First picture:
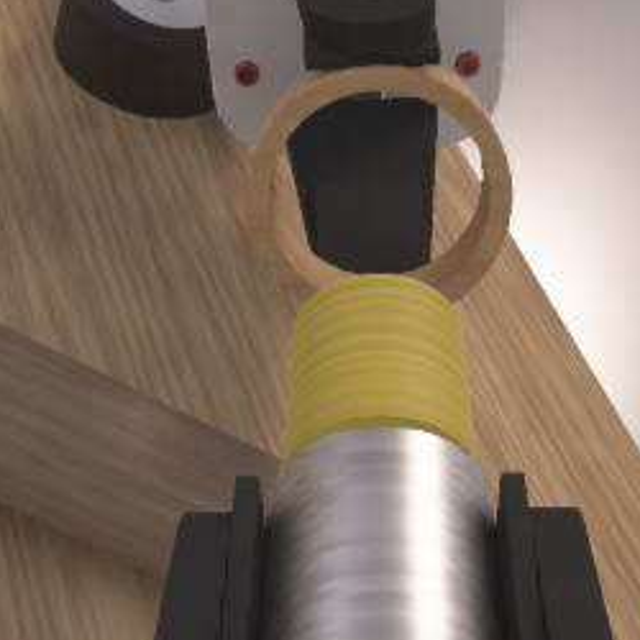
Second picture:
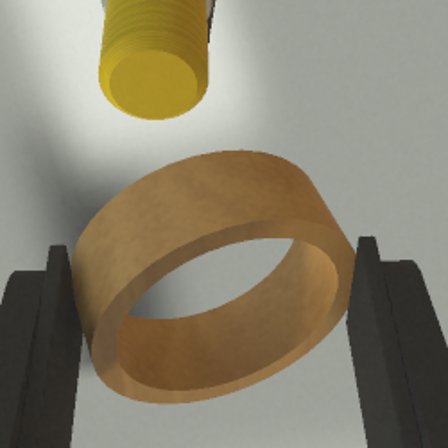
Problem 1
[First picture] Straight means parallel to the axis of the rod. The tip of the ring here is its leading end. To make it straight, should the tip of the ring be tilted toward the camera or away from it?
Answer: The tip should be tilted 18° away from the camera.
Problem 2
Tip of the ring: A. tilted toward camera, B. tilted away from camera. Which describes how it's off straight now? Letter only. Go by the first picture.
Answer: A
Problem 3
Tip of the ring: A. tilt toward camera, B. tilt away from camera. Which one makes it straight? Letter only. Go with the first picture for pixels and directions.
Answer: B
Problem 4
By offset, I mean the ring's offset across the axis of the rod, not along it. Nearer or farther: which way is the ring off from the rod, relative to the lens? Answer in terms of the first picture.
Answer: Farther
